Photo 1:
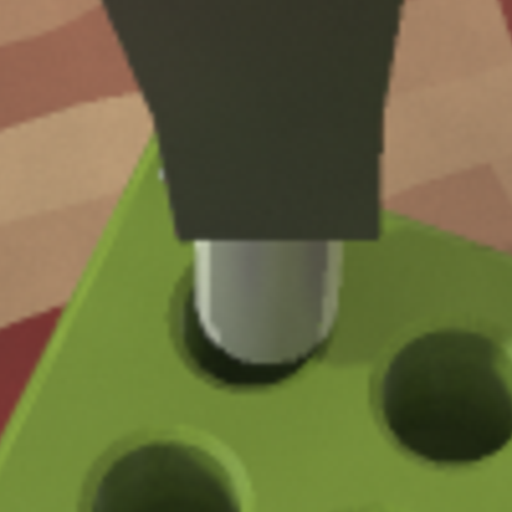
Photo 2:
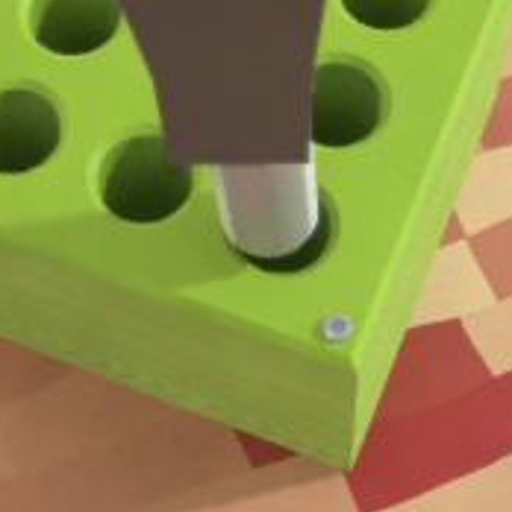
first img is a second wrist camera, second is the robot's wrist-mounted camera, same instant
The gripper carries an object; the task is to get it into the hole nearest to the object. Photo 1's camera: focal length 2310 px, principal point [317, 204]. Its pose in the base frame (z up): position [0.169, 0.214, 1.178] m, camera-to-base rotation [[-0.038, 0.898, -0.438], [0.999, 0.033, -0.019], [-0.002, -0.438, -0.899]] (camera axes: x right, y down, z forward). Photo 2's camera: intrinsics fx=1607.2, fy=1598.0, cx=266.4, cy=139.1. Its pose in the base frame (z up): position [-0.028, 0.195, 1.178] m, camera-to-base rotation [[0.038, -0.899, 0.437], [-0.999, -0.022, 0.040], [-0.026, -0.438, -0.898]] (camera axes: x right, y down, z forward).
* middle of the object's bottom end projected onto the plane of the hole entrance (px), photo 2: [270, 224]
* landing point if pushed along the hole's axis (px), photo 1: [268, 316]
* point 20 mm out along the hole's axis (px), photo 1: [246, 237]
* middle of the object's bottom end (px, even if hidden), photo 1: [267, 302]
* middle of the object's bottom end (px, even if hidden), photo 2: [269, 214]
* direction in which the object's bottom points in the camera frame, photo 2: [0.06, 0.45, 0.89]
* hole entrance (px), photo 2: [281, 224]
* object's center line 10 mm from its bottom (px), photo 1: [268, 264]
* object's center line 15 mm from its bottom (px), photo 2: [263, 173]
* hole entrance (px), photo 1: [252, 315]
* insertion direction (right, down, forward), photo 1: [0.00, 0.44, 0.90]

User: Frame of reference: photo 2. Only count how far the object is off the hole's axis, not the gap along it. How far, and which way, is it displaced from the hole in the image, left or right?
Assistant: 1.7 mm left

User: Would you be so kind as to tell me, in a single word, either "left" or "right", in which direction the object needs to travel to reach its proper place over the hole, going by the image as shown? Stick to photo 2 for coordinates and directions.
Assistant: right
